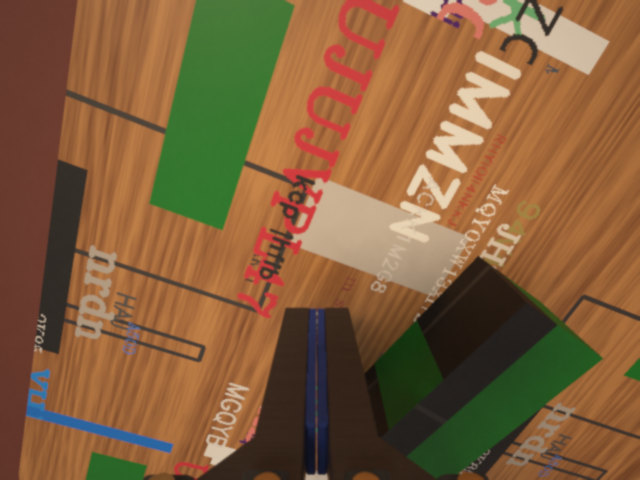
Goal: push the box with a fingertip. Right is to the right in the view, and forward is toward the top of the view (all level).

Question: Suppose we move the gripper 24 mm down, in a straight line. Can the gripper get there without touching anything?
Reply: No

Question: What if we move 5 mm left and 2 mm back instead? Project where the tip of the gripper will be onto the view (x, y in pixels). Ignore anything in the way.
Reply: [299, 332]

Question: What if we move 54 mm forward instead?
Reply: [316, 130]

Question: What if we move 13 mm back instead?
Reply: [317, 363]

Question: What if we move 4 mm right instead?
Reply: [329, 327]

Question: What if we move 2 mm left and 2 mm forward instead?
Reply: [309, 322]

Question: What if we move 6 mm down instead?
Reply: [317, 316]
